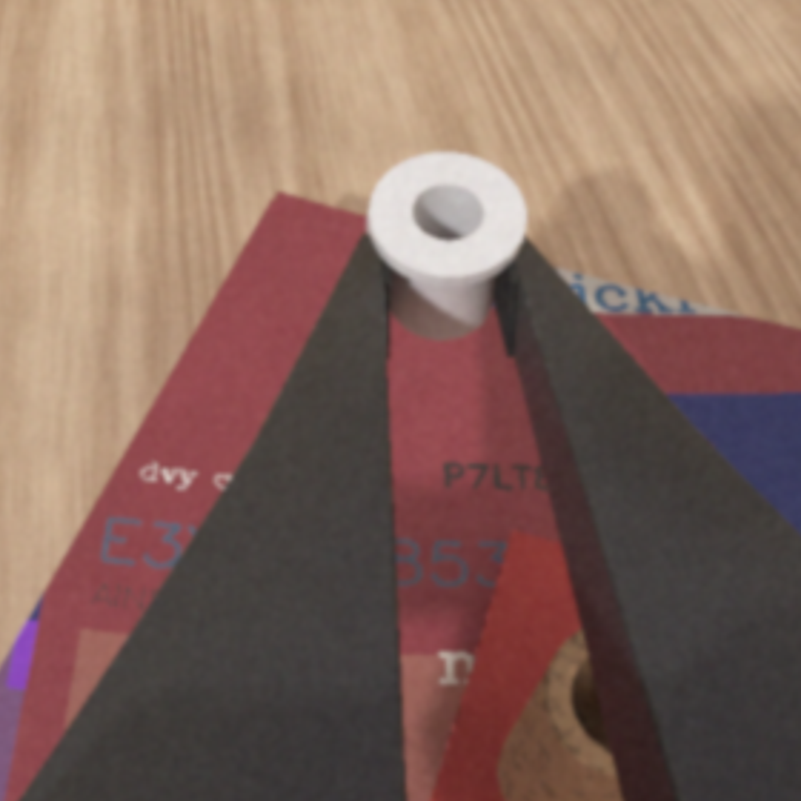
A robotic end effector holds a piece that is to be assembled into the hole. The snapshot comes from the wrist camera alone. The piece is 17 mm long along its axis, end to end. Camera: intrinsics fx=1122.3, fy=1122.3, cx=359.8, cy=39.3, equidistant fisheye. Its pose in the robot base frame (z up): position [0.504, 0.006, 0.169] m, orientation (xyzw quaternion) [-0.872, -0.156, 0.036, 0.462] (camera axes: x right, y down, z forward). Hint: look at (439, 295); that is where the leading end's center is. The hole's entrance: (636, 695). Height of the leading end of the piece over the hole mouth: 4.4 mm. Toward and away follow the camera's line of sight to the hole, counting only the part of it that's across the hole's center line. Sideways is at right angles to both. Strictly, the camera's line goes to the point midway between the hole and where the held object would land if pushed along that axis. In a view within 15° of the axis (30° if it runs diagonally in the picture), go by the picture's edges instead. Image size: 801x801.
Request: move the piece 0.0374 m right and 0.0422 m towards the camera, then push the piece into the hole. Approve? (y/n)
No. Tilt the piece's back end 9° away from the camera, pivoting on its leading end. Then make that move, and guide it straight in.
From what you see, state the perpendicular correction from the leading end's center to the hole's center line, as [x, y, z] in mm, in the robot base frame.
[34.2, -44.8, 0.0]
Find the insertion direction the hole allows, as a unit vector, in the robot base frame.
[0.00, 0.00, -1.00]
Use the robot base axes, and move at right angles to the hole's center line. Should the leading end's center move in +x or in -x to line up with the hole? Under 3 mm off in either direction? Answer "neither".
+x
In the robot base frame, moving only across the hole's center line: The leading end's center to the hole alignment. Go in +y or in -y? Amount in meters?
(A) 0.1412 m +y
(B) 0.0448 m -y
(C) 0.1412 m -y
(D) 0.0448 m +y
B
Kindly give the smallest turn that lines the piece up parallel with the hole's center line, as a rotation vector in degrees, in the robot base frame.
[-9, 2, 0]
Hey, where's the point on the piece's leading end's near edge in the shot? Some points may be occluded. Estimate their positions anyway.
(421, 336)
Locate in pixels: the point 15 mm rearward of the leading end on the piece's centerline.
(446, 224)
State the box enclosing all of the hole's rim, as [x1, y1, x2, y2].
[572, 638, 698, 754]
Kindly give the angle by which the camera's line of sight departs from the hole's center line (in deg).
28°
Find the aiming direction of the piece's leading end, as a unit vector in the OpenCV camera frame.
[0.00, 0.73, 0.69]
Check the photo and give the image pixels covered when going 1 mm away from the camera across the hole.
8.3
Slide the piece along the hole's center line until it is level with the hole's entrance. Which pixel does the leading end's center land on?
(435, 317)
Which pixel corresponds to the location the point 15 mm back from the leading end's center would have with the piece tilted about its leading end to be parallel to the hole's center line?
(456, 211)
